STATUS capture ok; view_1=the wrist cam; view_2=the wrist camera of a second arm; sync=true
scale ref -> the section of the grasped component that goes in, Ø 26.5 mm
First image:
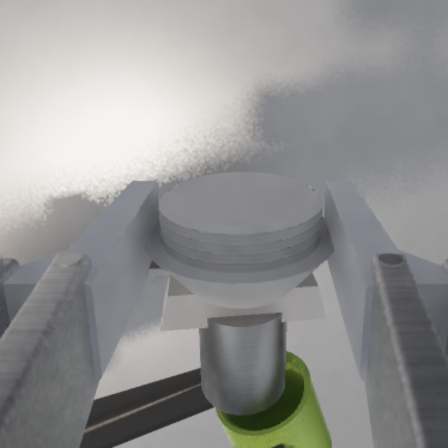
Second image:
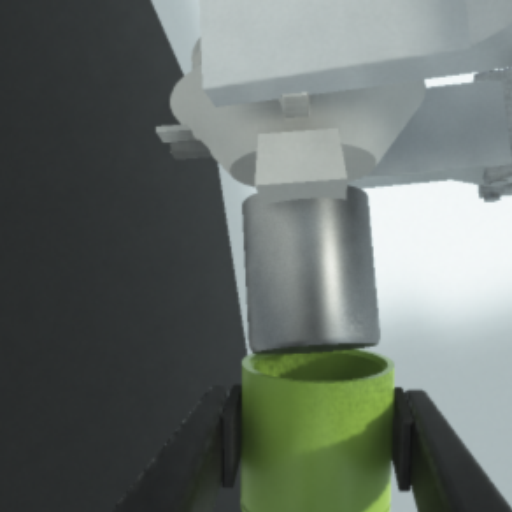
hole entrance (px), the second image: [318, 361]
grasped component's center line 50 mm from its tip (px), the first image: [241, 239]
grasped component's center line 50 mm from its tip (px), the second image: [299, 114]
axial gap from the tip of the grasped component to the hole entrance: 3.9 mm
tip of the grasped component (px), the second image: [315, 349]

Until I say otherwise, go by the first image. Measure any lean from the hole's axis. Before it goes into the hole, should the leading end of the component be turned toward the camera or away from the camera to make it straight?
away
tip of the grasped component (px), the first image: [243, 383]
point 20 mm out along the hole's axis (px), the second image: [320, 266]
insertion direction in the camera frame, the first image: [0.27, 0.88, 0.40]
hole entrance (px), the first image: [262, 388]
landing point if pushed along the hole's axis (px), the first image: [247, 392]

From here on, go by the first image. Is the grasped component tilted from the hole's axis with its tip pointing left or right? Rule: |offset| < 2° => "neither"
left

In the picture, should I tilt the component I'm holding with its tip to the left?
No
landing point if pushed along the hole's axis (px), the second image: [315, 368]

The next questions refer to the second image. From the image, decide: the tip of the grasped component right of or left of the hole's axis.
left

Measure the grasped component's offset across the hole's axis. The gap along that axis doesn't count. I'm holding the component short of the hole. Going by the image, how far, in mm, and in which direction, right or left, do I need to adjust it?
0.6 mm, right
